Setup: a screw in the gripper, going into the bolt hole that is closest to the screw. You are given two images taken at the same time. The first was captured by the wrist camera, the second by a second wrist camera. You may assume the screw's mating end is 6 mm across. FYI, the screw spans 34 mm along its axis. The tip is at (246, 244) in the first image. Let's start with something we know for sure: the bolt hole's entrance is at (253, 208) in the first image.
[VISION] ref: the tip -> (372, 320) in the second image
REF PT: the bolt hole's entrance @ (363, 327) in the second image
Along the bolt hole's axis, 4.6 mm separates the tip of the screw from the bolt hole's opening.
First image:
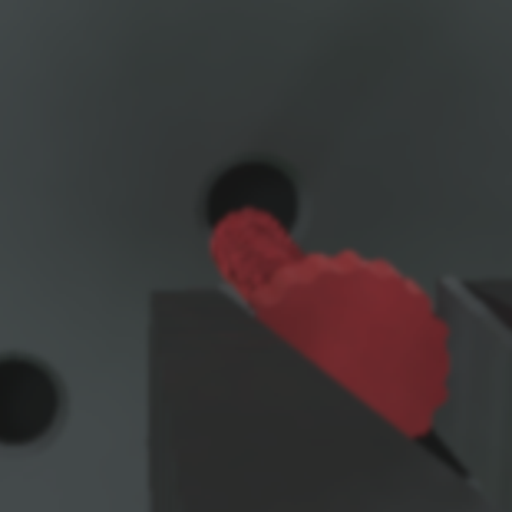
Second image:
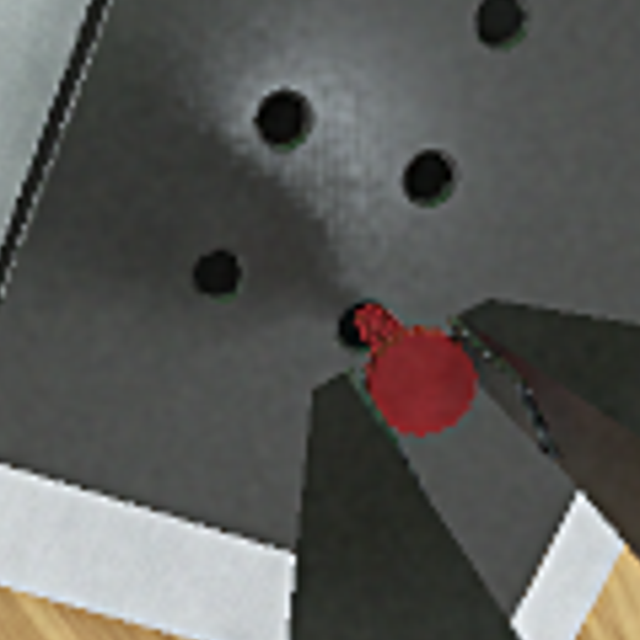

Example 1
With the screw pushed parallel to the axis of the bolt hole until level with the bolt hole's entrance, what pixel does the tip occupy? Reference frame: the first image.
(242, 235)

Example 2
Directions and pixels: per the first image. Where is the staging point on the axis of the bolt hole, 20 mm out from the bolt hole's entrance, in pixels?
(275, 249)

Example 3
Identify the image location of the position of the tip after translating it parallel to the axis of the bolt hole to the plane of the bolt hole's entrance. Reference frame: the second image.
(362, 313)

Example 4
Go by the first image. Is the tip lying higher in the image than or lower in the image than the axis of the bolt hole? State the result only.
Lower

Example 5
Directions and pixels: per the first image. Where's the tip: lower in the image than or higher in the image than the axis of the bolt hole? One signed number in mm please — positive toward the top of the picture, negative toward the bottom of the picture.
-2.2

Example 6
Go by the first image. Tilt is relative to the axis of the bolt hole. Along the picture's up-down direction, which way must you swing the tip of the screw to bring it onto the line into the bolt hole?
Downward

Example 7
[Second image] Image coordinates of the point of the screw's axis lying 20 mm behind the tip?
(399, 355)

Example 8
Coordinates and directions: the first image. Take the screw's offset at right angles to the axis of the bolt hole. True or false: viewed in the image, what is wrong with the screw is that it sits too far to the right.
False

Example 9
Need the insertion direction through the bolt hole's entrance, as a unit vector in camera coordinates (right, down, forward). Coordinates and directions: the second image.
[-0.14, -0.31, 0.94]

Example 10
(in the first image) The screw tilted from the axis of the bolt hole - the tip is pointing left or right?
Left

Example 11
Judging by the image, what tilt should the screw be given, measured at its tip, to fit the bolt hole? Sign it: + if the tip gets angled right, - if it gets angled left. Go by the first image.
7°

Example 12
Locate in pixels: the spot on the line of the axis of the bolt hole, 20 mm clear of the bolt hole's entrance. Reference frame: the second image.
(407, 363)
